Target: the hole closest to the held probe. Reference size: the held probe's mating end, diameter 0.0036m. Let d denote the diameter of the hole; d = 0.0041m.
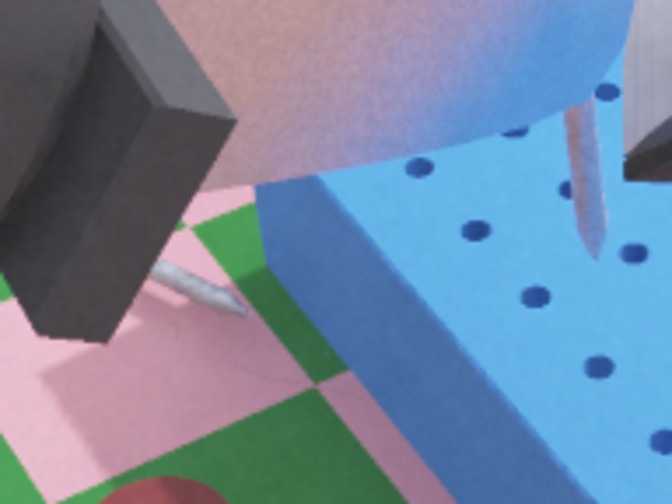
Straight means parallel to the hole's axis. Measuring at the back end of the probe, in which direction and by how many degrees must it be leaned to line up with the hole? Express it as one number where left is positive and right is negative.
-3.2°
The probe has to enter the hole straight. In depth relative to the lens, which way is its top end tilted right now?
Toward the lens
